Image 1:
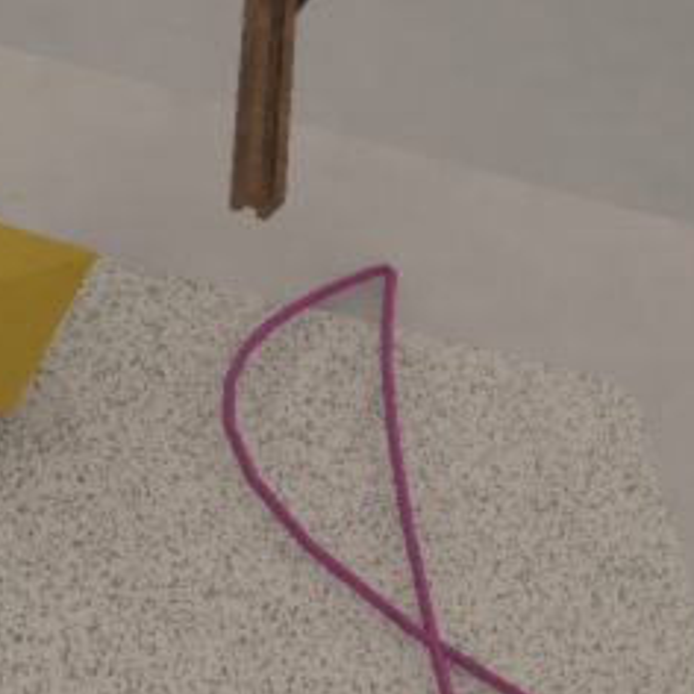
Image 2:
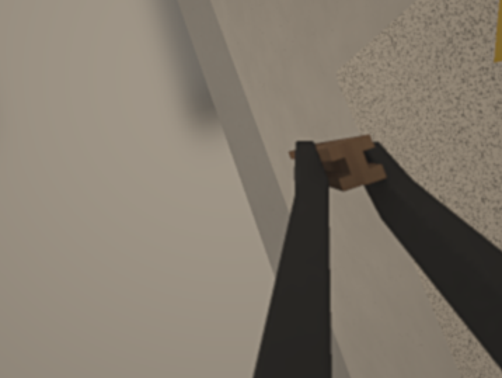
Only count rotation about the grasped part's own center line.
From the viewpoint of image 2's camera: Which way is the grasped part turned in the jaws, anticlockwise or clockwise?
Anticlockwise
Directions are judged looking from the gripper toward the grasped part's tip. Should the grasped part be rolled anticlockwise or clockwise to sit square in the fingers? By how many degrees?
19° clockwise
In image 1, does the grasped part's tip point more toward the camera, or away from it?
Toward
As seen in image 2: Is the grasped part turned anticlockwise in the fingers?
Yes
